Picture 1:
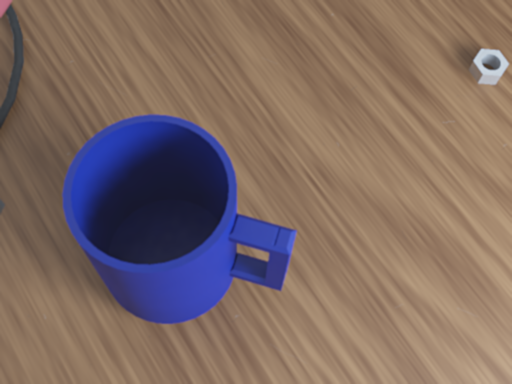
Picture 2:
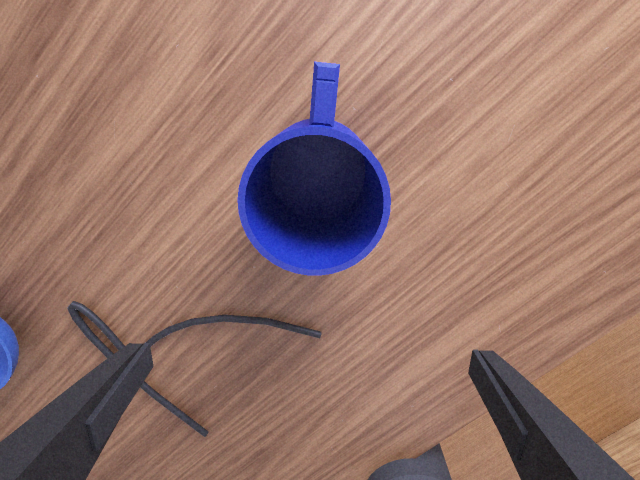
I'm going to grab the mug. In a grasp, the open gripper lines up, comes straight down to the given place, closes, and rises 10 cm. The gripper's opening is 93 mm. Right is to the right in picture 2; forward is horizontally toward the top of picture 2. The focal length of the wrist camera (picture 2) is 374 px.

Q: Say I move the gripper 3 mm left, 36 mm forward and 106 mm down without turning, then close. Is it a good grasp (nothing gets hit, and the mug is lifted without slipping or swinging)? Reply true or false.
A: true
